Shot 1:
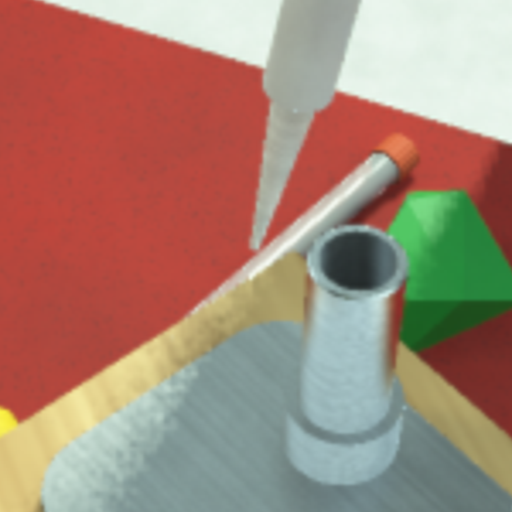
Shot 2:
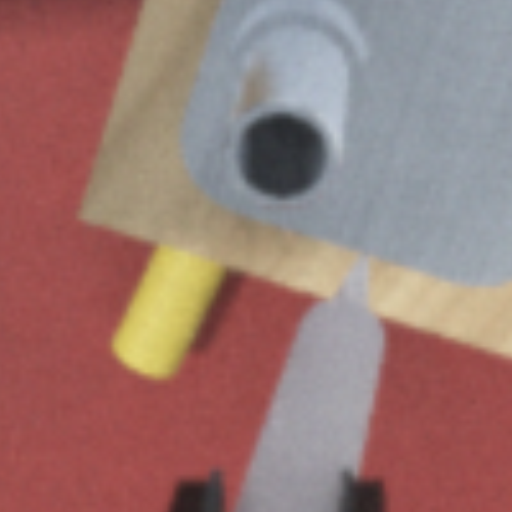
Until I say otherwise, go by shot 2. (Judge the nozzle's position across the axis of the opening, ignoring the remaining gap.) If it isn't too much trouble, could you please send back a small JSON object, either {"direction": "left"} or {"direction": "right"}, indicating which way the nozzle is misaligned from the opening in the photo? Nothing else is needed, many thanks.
{"direction": "right"}
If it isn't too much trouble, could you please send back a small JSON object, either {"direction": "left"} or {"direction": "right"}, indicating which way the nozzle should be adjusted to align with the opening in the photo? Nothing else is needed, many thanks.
{"direction": "left"}
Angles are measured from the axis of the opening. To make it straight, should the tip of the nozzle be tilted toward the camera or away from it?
The tip should be tilted 8° toward the camera.
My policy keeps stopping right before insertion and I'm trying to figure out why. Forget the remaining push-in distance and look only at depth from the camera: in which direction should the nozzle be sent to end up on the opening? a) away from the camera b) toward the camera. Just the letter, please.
b
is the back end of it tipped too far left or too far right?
left
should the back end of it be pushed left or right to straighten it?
right
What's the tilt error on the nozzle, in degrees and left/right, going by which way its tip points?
4° right
